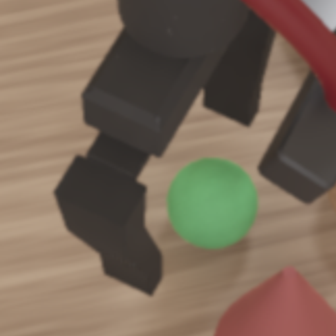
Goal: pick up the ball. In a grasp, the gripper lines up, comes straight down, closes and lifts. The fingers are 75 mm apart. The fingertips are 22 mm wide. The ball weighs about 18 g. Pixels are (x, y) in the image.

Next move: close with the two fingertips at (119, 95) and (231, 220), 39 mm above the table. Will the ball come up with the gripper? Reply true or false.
false
